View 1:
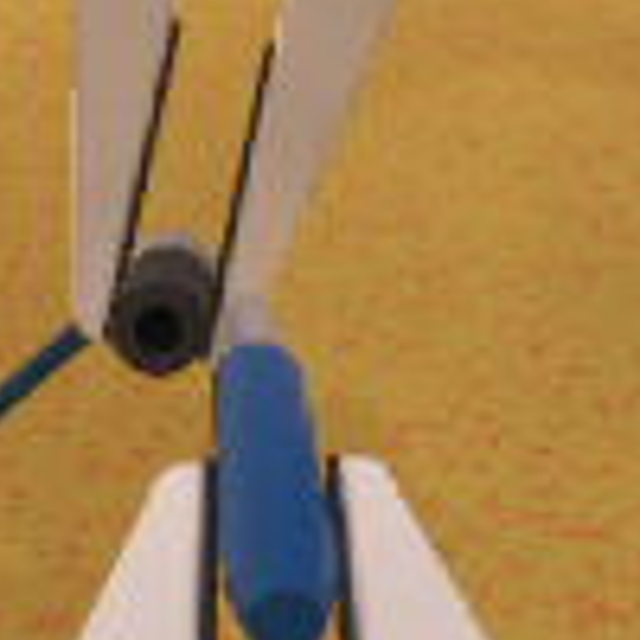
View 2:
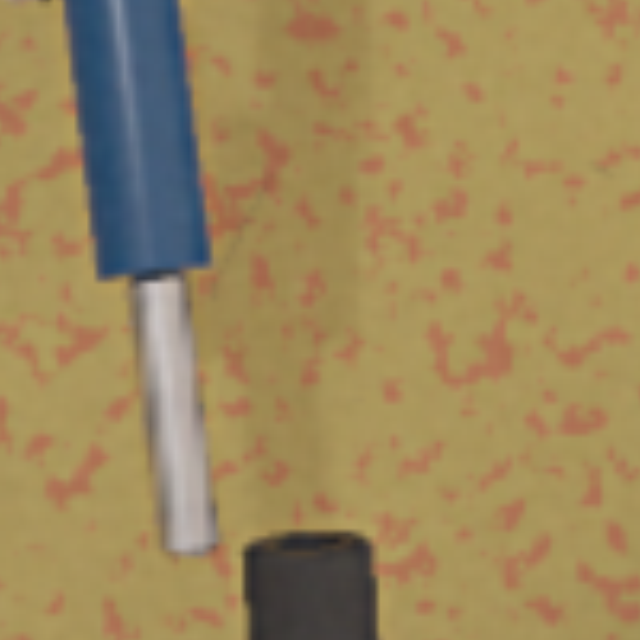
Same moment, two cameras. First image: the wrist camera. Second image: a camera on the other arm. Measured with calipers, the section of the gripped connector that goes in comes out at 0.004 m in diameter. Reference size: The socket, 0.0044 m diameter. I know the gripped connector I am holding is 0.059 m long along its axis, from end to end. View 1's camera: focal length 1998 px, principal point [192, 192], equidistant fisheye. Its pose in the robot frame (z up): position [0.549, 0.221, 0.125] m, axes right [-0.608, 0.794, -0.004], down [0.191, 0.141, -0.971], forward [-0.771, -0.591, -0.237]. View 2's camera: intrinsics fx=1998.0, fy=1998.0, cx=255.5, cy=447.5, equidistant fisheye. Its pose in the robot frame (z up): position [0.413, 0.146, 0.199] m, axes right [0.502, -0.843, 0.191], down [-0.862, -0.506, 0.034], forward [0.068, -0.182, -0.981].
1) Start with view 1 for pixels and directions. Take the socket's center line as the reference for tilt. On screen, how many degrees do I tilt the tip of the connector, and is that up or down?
8°, down
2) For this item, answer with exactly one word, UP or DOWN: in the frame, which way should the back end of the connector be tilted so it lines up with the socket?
UP
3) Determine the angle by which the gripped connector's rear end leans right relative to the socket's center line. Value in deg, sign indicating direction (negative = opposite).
2
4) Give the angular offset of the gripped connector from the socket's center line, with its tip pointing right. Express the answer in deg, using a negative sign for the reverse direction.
-2
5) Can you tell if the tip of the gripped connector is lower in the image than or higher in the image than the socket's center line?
higher
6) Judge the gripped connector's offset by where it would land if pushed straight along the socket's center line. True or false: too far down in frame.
False
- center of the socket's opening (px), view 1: [158, 329]
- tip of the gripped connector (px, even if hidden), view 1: [249, 314]
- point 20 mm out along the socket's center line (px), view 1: [146, 378]
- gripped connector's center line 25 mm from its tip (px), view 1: [261, 418]
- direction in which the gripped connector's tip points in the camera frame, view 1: [-0.01, -0.25, 0.97]
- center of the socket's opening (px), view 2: [307, 543]
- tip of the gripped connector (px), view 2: [190, 555]
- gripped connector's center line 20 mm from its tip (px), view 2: [150, 241]
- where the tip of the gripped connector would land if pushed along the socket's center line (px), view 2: [191, 560]
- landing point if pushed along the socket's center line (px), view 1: [249, 313]
